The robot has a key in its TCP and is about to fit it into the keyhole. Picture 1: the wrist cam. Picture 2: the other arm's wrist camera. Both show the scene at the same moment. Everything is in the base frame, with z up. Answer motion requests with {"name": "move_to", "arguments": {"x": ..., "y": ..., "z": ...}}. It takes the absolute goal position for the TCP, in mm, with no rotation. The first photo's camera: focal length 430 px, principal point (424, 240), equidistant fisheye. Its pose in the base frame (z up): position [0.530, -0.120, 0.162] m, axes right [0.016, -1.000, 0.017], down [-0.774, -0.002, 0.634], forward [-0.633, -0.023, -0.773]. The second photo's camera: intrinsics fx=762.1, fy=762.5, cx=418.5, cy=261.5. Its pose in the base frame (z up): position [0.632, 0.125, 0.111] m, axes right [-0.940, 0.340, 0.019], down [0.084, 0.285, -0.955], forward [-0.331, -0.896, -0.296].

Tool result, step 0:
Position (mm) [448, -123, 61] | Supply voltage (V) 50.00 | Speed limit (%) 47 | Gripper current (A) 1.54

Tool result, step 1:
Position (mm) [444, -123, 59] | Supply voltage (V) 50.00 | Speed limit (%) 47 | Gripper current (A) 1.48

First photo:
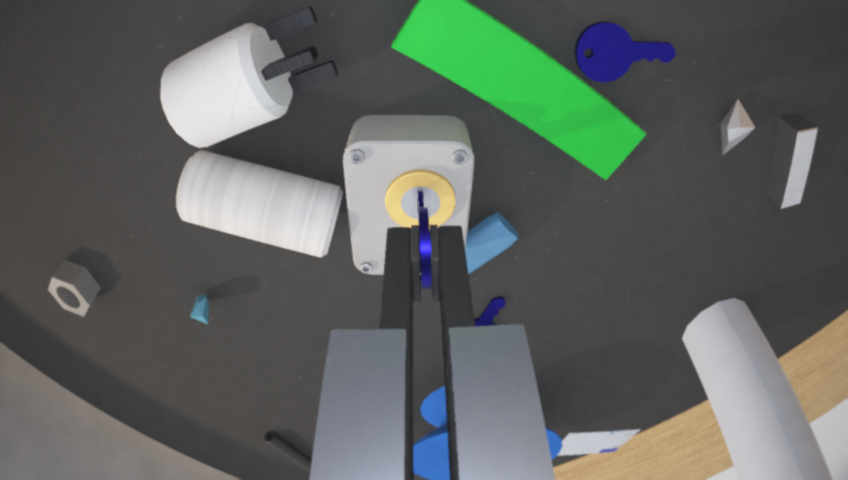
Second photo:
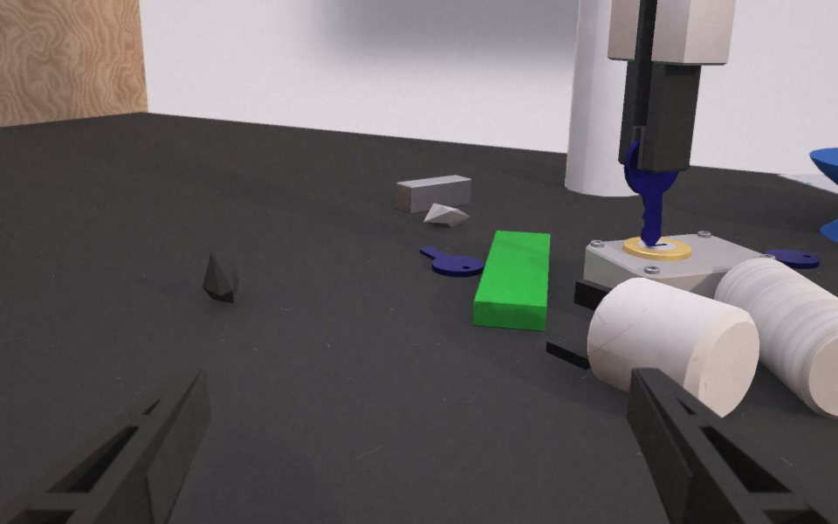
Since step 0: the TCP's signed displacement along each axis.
[-4, 0, -2]
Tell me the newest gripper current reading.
1.48 A
